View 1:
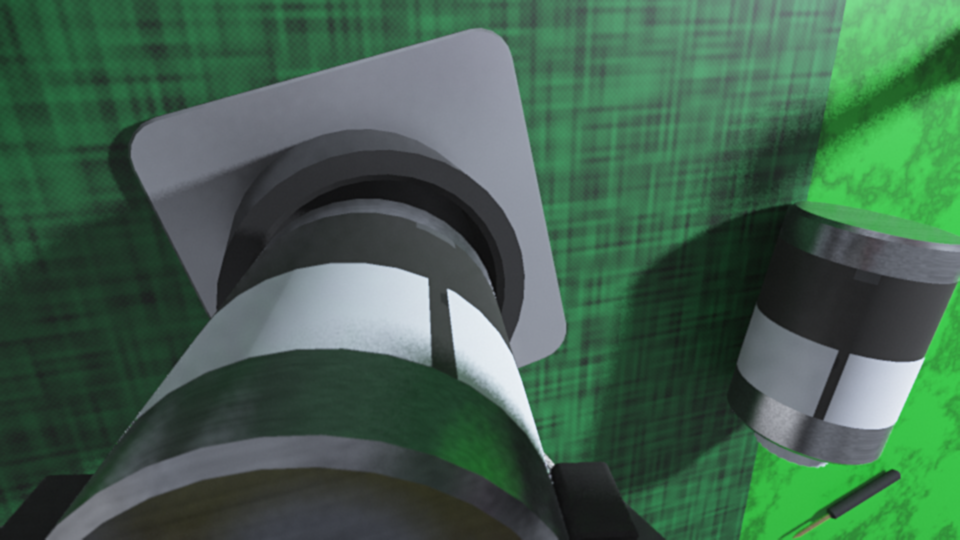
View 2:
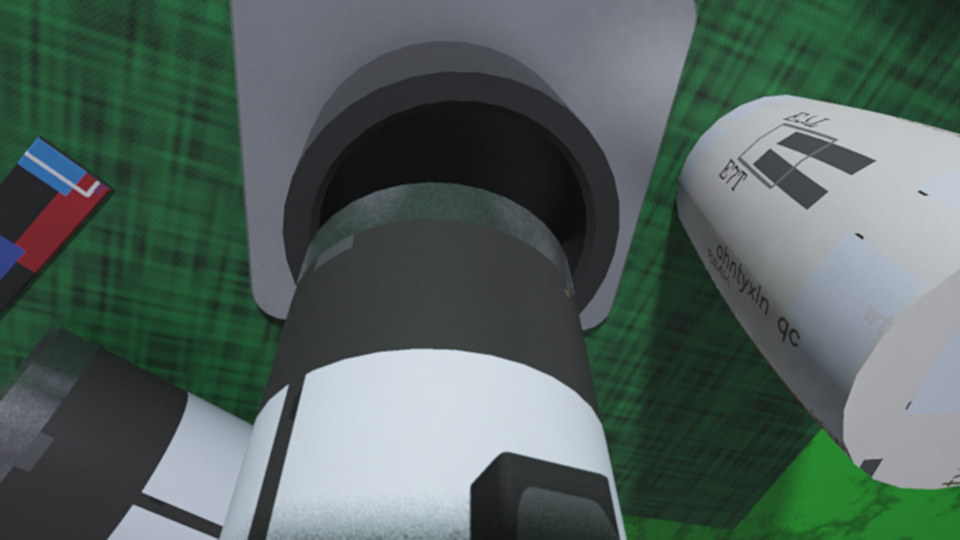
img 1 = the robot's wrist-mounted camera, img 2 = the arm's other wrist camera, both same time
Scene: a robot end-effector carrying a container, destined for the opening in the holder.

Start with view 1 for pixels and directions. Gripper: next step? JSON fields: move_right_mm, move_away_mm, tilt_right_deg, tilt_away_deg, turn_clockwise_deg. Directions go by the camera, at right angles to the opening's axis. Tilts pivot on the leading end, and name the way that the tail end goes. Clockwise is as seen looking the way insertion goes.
{"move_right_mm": 3.5, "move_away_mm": 5.6, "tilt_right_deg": 11, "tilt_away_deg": 4, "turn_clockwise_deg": 0}
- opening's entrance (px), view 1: (382, 302)
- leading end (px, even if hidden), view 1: (373, 316)
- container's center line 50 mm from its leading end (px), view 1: (353, 436)
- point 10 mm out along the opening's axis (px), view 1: (388, 317)
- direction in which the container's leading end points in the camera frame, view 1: [-0.10, -0.36, 0.93]
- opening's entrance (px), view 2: (456, 243)
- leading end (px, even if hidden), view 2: (438, 288)
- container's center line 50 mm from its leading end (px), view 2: (430, 483)
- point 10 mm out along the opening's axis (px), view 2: (460, 262)
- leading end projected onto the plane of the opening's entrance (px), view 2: (434, 253)
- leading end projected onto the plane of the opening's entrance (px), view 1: (365, 290)
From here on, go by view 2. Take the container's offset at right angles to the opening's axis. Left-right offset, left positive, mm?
6.3 mm
